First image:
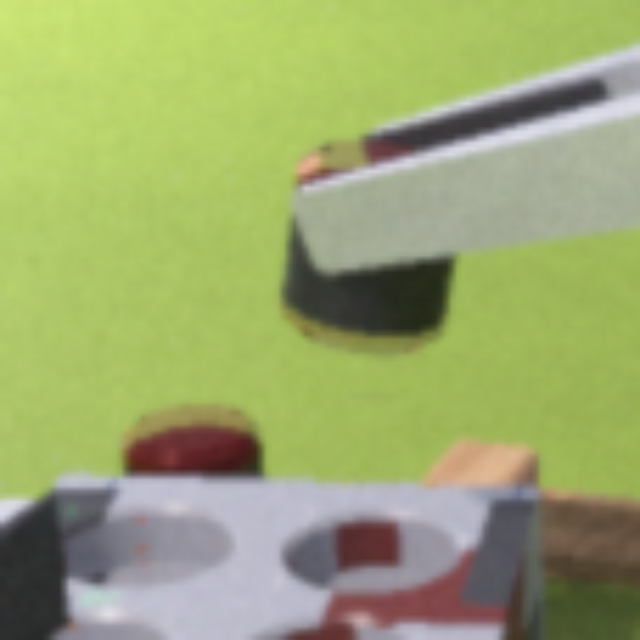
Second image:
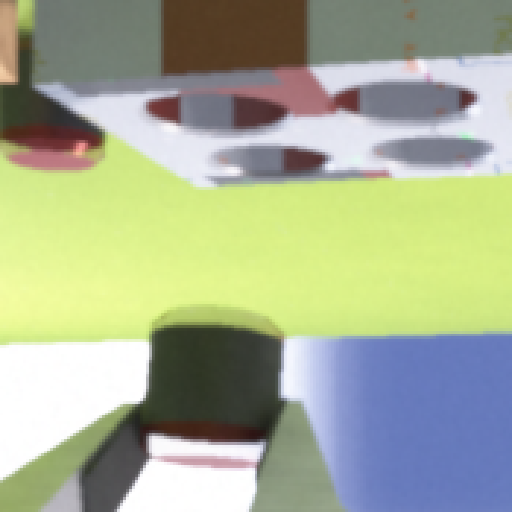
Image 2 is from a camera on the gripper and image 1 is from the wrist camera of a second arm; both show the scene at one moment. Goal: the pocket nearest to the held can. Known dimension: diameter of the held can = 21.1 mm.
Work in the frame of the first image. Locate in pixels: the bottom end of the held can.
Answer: (361, 328)
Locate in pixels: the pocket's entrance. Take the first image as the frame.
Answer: (374, 549)
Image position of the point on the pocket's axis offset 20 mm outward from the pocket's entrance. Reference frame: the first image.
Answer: (365, 417)
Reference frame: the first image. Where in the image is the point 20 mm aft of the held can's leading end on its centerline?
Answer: (381, 185)
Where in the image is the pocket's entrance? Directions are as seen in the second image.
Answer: (217, 116)
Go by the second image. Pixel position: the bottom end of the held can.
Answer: (219, 320)
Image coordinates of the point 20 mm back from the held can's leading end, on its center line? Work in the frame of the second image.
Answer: (209, 443)
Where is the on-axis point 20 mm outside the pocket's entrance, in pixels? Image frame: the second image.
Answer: (217, 239)
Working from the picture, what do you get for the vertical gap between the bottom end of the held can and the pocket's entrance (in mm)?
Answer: 33.0 mm
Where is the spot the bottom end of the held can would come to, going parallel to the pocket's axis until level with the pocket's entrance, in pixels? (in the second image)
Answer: (218, 115)
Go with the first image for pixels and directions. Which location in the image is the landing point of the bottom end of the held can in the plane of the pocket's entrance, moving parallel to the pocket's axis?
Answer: (376, 551)
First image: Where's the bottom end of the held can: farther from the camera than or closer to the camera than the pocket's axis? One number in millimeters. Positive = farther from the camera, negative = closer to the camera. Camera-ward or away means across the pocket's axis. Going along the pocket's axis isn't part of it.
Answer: -0.5
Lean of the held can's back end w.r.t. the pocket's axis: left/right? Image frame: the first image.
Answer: right
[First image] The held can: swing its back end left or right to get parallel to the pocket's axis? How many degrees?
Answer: left, 10.6°
